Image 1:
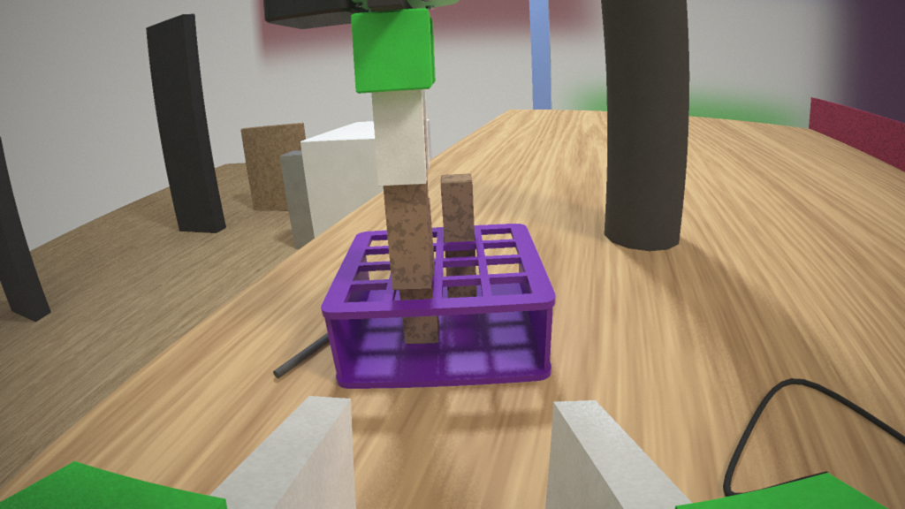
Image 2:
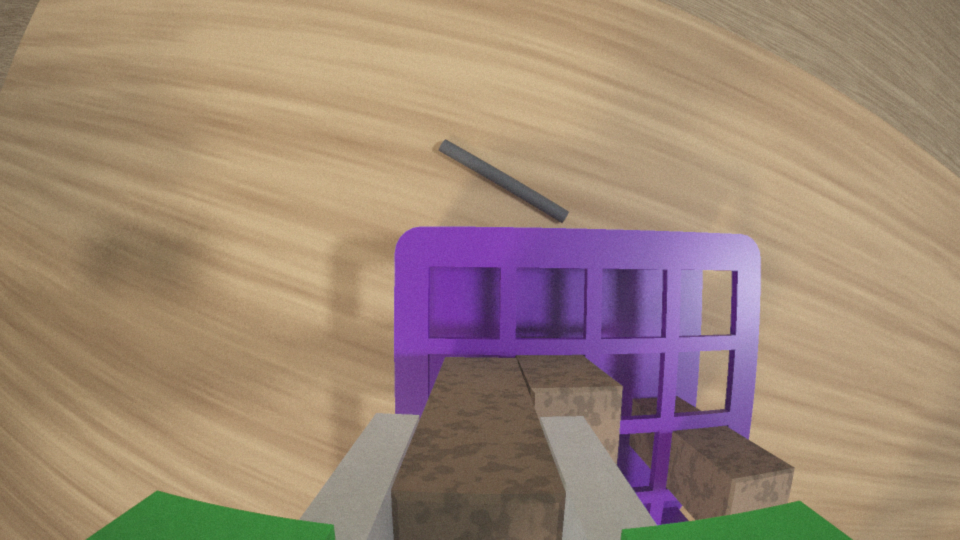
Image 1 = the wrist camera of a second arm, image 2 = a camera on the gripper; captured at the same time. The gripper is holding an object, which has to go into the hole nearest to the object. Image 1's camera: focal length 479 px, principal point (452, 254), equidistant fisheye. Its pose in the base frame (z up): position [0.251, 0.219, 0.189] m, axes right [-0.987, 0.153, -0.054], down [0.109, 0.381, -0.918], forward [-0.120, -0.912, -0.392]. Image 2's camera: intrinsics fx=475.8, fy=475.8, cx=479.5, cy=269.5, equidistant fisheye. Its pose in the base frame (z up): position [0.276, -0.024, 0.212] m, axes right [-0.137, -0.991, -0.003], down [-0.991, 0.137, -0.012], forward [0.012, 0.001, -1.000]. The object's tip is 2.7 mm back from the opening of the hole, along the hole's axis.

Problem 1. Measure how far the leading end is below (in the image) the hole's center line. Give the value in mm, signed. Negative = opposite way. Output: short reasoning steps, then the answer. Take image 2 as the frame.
Leading end at (480, 390), hole at (463, 389)
Gap along the axis ≈ 2.7 mm
Pushed straight in, it lands at (480, 388)
Its miss has a component of 0.7 px toward the top of the picture
Scale that way ≈ 3.18 px/mm
Offset = 0.7 / 3.18 = 0.2 mm
Final answer: -0.2

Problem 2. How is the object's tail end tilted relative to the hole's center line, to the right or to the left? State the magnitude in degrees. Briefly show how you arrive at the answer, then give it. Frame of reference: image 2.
Leading end at (480, 390)
50 mm back along its center line: (479, 455)
If it were straight, that would be at (479, 450)
The difference has a component of 0.4 px to the left
At about 5.12 px/mm, that's 0.4 / 5.12 = 0.1 mm
Its tail end leans asin(0.1 / 50) = 0° that way
Final answer: 0 deg

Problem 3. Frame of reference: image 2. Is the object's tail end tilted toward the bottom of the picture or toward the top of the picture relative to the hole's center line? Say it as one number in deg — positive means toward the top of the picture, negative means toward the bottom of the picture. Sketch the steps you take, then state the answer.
Leading end at (480, 390)
50 mm back along its center line: (479, 455)
If it were straight, that would be at (479, 450)
The difference has a component of 4.3 px toward the bottom of the picture
At about 4.65 px/mm, that's 4.3 / 4.65 = 0.9 mm
Its tail end leans asin(0.9 / 50) = 1° that way, so its leading end points toward the top of the picture
Final answer: -1

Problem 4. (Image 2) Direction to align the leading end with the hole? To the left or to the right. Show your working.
Leading end at (480, 390), hole at (463, 389)
Gap along the axis ≈ 2.7 mm
Pushed straight in, it lands at (480, 388)
Its miss has a component of 16.7 px to the right
Scale that way ≈ 3.3 px/mm
Offset = 16.7 / 3.3 = 5.1 mm
Final answer: Left
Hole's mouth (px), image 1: (413, 290)
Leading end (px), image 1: (413, 281)
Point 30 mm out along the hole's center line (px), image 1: (408, 239)
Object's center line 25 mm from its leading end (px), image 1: (410, 239)
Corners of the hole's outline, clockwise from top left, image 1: (396, 282), (433, 280), (432, 298), (391, 300)
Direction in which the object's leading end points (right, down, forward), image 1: [0.04, 0.92, 0.39]
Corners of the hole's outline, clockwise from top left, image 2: (427, 353), (499, 354), (498, 423), (428, 421)
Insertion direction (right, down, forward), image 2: [0.00, 0.01, 1.00]
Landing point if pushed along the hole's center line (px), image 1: (413, 286)
